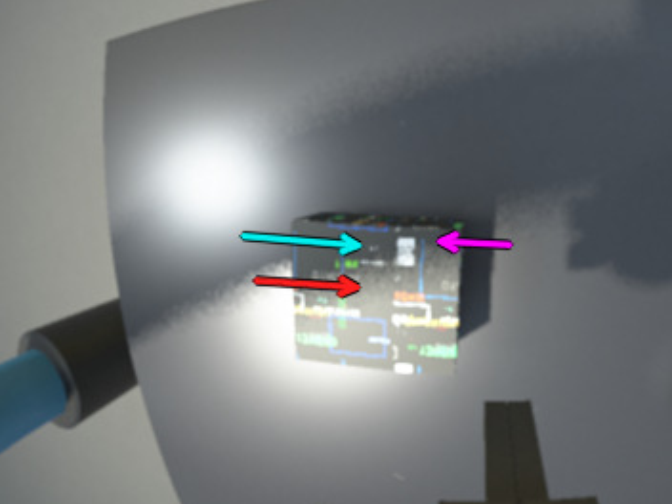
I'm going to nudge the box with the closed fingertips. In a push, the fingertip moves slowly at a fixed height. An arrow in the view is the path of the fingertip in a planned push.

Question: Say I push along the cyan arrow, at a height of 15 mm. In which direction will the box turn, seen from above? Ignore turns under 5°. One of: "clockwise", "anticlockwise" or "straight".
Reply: clockwise
